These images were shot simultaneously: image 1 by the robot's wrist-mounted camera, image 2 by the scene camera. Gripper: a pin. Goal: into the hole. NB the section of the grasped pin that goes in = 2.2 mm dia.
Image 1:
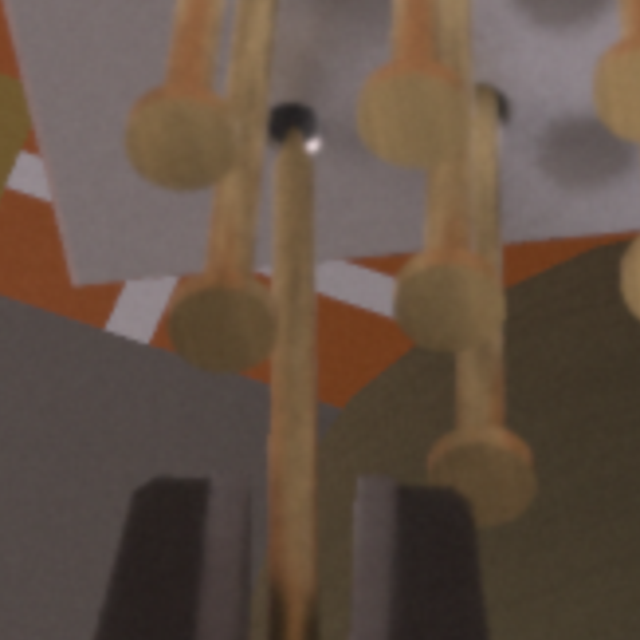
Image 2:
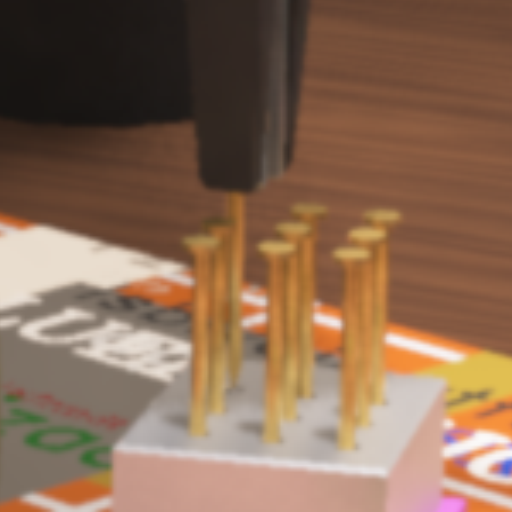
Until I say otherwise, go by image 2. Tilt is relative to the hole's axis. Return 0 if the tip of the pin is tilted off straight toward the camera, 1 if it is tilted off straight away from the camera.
1
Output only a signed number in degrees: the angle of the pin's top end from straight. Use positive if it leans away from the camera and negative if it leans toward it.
-3
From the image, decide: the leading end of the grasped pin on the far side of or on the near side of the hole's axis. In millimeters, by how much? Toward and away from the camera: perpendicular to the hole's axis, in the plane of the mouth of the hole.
Near side, 0.2 mm
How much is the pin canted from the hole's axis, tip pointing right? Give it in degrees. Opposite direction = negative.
1
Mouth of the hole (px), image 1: (292, 129)
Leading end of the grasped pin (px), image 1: (294, 128)
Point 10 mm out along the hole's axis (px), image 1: (281, 259)
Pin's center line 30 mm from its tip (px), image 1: (293, 571)
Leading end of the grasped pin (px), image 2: (233, 388)
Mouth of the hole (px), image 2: (232, 389)
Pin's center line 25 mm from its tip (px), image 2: (235, 212)
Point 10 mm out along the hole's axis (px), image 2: (234, 318)
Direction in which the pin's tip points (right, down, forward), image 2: [-0.01, 0.94, 0.35]
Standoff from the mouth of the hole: 0.2 mm
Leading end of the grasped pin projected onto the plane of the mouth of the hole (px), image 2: (233, 389)
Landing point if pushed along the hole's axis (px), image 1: (294, 126)
